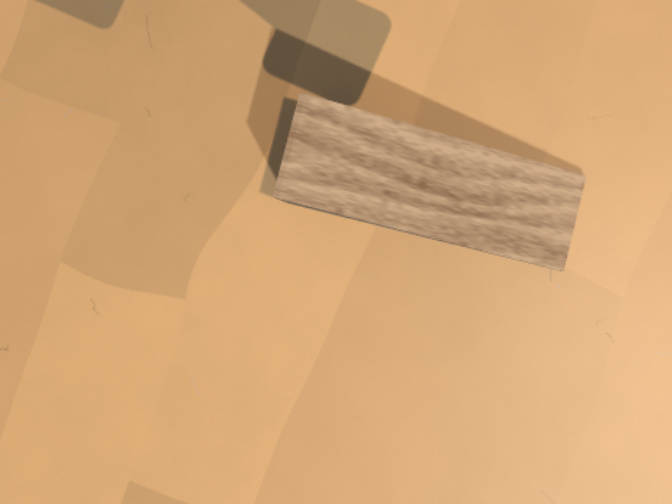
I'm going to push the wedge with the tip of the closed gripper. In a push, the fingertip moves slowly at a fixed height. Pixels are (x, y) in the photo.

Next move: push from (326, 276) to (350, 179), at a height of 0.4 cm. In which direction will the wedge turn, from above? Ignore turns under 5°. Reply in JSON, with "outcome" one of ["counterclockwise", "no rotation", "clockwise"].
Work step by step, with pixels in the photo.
In the photo, it goes mostly up.
The center of mass is at (399, 178).
The push's line passes left of the center of mass.
Pushing up, left of the center of mass, turns it clockwise.
Answer: {"outcome": "clockwise"}
